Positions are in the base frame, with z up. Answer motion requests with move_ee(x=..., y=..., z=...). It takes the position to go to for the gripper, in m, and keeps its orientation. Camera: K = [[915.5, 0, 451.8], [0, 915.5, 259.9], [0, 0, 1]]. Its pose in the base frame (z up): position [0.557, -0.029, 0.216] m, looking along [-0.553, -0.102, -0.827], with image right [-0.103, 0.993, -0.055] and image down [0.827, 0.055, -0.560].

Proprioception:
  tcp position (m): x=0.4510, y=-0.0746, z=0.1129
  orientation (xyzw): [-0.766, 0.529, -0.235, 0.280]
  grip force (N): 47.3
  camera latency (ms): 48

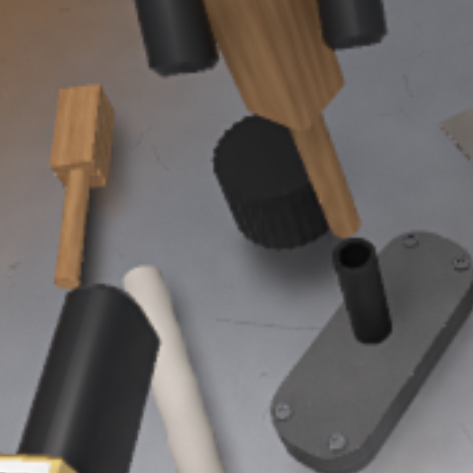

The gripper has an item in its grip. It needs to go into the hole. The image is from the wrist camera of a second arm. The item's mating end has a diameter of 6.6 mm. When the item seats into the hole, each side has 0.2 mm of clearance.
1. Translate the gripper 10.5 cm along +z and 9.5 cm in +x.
move_ee(x=0.5460, y=-0.0746, z=0.2179)
